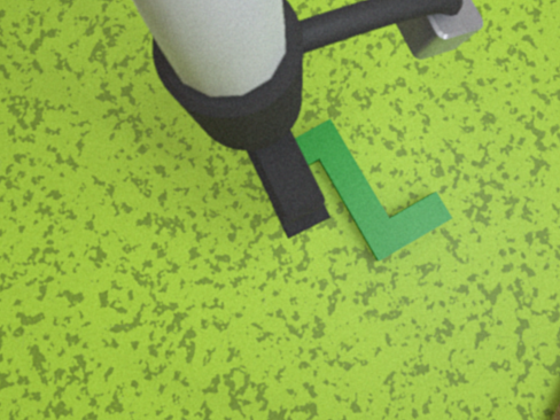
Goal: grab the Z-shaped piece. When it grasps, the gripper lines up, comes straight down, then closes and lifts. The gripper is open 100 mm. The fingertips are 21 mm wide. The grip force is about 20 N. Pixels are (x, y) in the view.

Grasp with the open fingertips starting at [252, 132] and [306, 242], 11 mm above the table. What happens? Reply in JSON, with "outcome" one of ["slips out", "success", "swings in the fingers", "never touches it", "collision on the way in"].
{"outcome": "success"}
